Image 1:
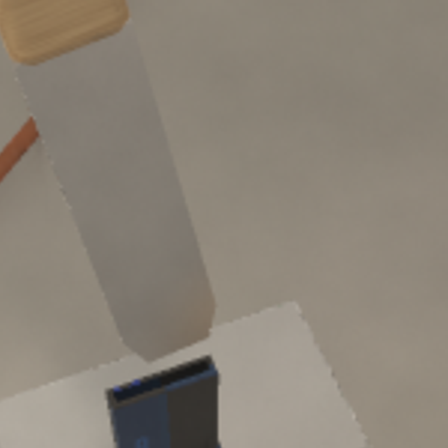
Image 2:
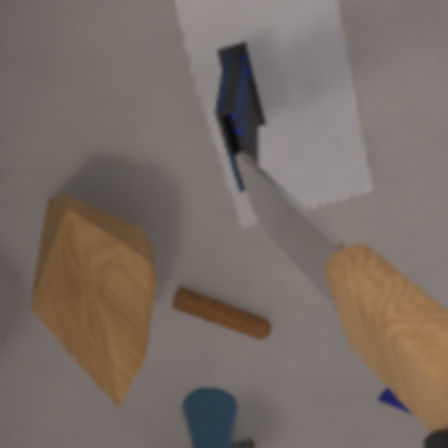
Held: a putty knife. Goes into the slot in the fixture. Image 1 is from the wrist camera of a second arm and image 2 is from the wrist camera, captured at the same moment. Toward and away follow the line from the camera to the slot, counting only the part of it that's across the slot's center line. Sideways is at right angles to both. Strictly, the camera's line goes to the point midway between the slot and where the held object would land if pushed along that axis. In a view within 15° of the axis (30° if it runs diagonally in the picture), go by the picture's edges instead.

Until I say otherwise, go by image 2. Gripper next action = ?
Tilt the putty knife's back end 16.0° left and 12.6° away from the camera, pivoting on its tip. Shift the putty knife 2.4 mm left and 3.9 mm toward the camera. Then slide it straight in.
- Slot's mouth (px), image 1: (162, 381)
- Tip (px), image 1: (178, 349)
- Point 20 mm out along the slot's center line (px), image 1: (158, 333)
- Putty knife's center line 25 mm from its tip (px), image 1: (147, 259)
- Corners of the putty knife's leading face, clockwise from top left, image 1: (147, 361), (208, 335), (209, 337), (148, 363)
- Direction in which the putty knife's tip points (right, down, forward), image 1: [0.21, 0.65, 0.73]
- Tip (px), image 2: (244, 181)
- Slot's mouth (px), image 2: (236, 151)
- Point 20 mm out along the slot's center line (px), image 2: (234, 188)
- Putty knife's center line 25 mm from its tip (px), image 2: (273, 211)
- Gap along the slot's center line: 9.3 mm
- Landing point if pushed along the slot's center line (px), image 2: (244, 164)
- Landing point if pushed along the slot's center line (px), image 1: (179, 370)

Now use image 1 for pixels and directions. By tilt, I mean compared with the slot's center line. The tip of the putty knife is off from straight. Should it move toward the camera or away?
away

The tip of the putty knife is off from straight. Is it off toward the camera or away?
toward
